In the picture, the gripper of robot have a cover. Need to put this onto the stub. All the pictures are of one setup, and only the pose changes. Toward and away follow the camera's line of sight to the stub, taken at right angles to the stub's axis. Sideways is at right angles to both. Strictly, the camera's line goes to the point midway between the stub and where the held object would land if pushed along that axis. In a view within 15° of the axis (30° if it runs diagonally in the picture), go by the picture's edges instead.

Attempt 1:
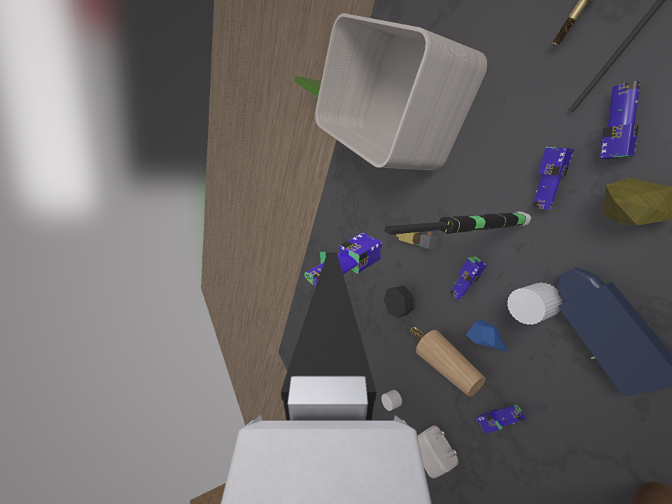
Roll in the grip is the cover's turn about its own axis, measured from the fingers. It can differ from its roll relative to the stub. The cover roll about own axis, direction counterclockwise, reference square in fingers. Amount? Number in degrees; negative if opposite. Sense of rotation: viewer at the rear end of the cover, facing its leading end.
0
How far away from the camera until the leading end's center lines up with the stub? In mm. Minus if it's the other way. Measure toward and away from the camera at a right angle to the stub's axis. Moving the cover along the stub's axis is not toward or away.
-3.5
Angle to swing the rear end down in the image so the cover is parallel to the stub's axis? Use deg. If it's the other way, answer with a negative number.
-17
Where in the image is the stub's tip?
[387, 230]
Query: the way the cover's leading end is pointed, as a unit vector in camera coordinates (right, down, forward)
[0.71, -0.39, 0.59]

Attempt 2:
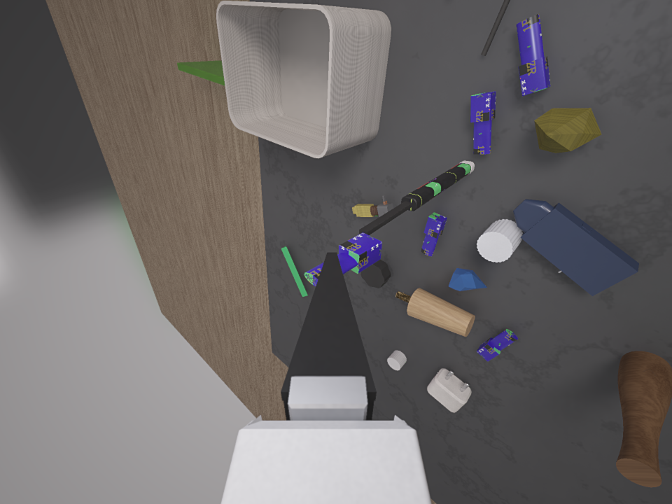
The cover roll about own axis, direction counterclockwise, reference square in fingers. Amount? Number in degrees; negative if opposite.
0
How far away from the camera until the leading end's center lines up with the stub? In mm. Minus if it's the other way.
0.5
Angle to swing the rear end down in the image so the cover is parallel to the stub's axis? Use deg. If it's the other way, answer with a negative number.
3
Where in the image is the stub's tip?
[363, 233]
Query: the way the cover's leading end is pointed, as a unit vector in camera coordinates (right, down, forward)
[0.71, -0.39, 0.59]

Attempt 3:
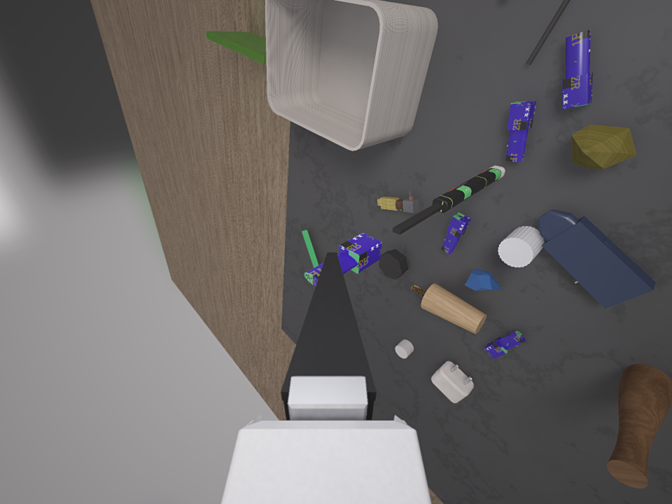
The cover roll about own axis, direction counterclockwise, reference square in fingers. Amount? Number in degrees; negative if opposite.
0
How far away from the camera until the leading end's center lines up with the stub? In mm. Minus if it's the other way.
0.0
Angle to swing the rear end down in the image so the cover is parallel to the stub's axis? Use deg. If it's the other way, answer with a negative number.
0
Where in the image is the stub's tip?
[396, 231]
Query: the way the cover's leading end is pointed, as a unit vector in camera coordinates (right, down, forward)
[0.71, -0.39, 0.59]

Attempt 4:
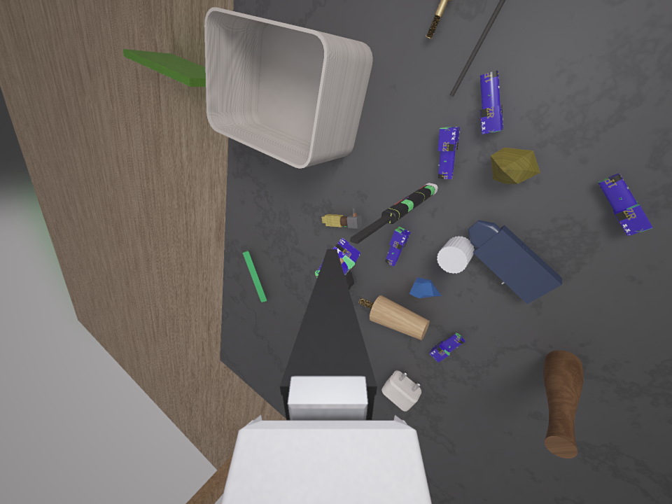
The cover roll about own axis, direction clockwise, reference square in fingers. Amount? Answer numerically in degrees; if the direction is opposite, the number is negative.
34
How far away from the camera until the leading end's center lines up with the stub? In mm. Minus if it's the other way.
0.5
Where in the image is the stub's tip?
[354, 240]
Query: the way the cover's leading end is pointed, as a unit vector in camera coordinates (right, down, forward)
[0.24, -0.30, 0.92]
